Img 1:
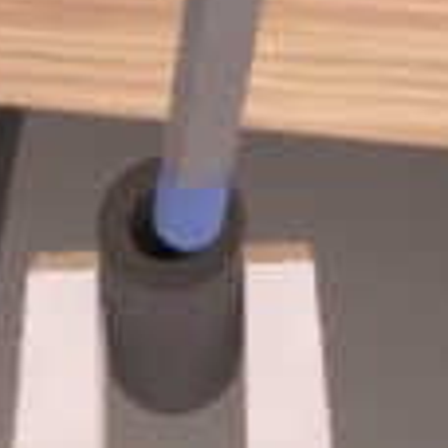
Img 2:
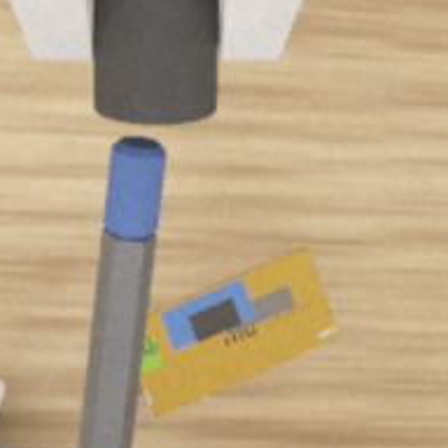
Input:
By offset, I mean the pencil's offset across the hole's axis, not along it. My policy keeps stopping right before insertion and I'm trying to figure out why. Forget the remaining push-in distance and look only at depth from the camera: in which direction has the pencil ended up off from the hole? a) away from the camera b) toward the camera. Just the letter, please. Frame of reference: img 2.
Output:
b
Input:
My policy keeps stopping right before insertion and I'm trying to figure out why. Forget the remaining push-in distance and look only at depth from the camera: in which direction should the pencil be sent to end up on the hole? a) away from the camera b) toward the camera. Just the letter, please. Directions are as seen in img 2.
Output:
a
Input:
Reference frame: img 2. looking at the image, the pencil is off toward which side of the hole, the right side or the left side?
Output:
the left side
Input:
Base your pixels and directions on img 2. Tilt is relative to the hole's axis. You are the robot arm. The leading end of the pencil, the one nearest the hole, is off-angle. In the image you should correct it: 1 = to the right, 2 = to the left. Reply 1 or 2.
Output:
2
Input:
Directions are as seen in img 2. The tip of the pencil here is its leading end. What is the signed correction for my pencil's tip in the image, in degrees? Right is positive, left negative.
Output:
-6°
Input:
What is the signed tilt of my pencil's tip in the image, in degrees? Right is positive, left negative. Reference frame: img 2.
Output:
6°
